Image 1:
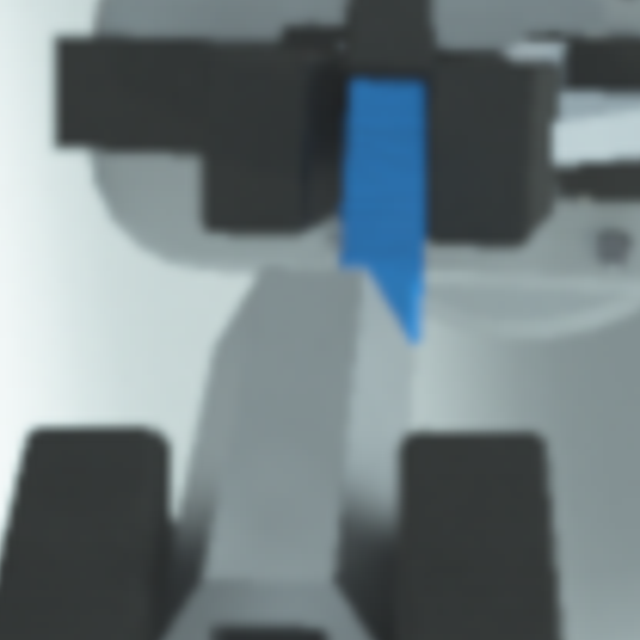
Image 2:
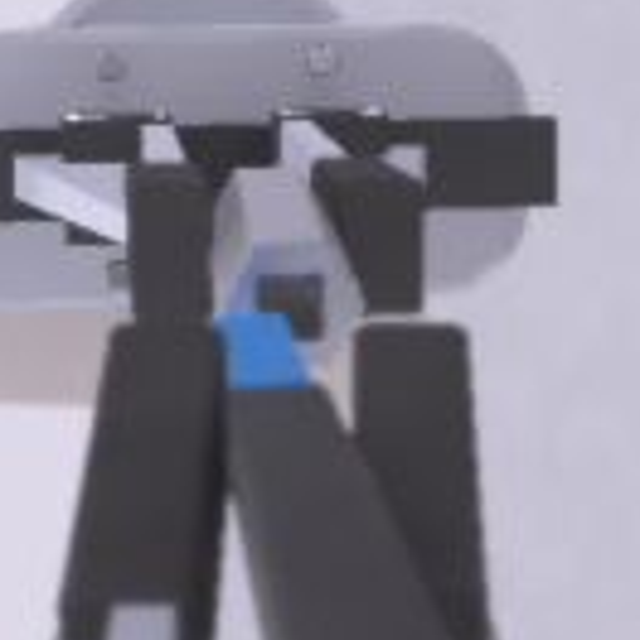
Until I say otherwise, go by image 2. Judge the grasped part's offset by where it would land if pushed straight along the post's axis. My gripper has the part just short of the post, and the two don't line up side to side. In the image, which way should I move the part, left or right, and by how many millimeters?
Left, 4.5 mm
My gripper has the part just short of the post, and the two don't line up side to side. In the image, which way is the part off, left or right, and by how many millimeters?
Right, 4.5 mm
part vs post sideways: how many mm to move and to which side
4.5 mm, left
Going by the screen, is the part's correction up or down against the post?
The correction is down on the screen.
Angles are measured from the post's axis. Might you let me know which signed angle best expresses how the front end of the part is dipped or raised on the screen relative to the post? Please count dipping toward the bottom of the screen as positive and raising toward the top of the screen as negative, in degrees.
+4°
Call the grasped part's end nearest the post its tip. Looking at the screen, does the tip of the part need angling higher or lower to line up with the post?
Higher
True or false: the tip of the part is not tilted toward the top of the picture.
True
